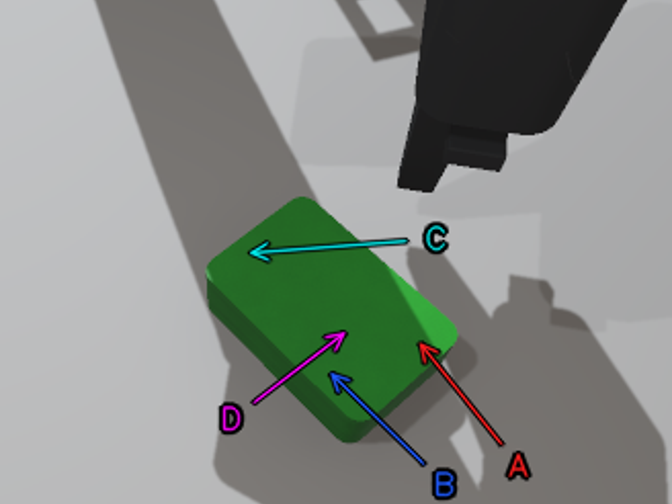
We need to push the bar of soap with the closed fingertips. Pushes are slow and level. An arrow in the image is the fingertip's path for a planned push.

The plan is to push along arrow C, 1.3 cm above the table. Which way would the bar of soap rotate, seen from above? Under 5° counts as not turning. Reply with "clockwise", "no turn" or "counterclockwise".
counterclockwise
